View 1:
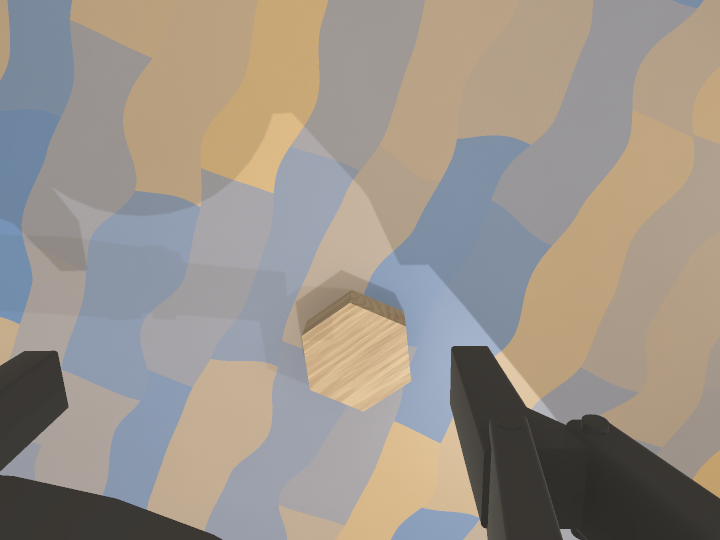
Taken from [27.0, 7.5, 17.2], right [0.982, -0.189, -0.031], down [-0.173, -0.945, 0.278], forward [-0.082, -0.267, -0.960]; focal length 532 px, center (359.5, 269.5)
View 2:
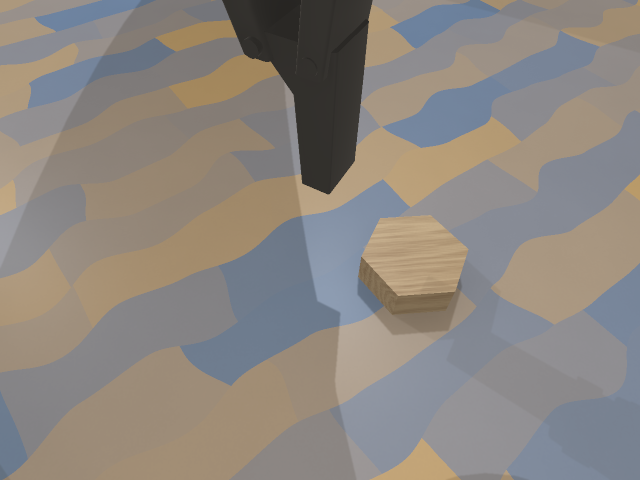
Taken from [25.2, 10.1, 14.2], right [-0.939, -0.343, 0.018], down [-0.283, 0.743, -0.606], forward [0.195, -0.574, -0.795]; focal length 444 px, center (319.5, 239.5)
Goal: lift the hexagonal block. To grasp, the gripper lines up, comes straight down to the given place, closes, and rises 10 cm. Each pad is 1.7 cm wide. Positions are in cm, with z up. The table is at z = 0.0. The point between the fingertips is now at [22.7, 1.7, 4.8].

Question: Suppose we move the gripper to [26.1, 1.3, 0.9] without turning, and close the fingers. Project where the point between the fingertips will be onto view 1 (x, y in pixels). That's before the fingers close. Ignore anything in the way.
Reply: [385, 317]

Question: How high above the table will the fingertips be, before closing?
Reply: 0.9 cm

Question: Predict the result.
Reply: It's held firmly, and lifts cleanly.
